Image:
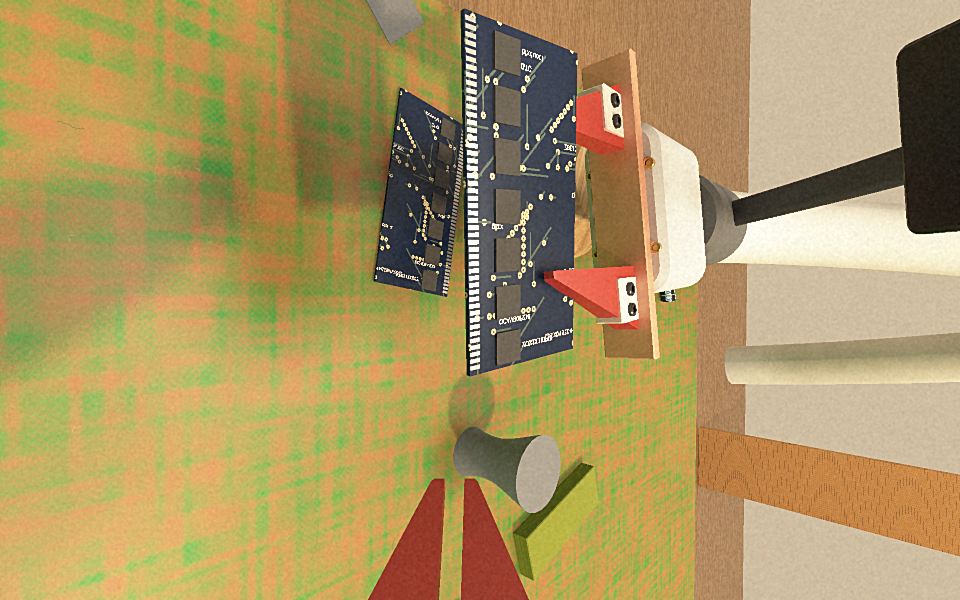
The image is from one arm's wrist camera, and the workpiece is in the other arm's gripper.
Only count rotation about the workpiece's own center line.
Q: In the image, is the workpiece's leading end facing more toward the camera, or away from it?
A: Toward

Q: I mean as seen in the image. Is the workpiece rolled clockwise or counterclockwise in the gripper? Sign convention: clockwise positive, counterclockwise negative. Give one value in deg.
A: +8

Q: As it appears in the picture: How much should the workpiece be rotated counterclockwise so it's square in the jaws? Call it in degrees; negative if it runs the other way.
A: +8

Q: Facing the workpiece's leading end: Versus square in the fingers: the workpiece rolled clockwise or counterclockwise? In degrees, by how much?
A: 8° clockwise
